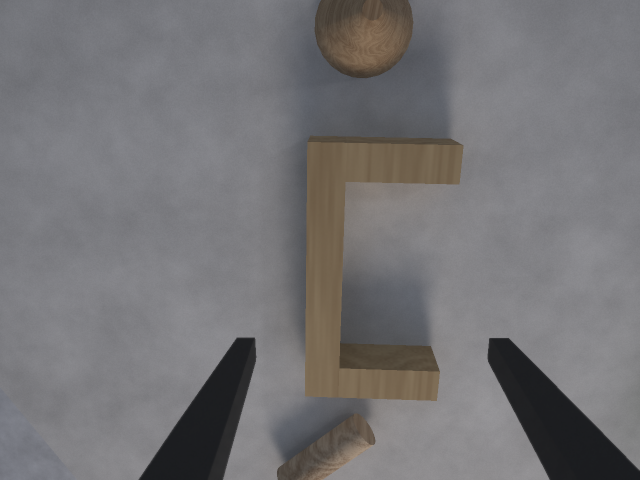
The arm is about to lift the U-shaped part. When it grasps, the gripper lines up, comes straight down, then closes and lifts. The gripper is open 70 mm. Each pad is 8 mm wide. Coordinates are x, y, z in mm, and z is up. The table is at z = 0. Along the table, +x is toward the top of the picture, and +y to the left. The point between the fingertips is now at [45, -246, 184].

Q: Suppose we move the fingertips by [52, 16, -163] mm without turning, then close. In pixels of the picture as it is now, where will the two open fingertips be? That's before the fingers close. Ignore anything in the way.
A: [267, 124] and [388, 123]

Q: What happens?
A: The fingers miss it, and close on air.

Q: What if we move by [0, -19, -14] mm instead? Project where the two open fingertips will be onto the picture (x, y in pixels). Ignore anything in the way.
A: [319, 326] and [534, 326]

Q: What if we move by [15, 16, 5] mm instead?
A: [194, 308] and [441, 308]

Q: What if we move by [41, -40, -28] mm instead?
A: [385, 195] and [602, 193]
